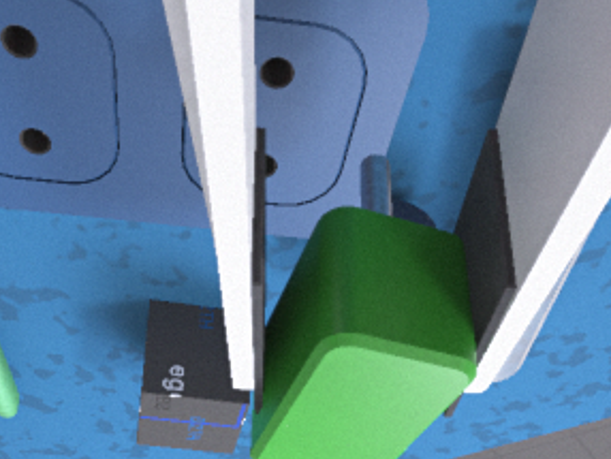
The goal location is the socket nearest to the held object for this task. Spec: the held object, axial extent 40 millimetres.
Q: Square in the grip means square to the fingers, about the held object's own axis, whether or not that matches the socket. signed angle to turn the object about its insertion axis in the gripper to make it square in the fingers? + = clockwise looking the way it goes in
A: -17°
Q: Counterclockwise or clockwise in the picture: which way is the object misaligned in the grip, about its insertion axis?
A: clockwise
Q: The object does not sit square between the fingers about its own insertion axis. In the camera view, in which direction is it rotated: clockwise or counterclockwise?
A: Clockwise
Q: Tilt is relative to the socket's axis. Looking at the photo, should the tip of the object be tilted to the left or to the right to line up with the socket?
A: To the left.
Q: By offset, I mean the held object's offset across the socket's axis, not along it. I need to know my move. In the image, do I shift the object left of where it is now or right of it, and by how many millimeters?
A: Left of it, 13.1 mm
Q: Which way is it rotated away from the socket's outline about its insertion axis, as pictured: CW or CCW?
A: CW
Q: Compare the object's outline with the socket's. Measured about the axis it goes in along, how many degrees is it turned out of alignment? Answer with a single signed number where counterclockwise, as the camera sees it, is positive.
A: -10 degrees
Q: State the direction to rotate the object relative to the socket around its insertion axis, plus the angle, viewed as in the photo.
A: counterclockwise, 10°
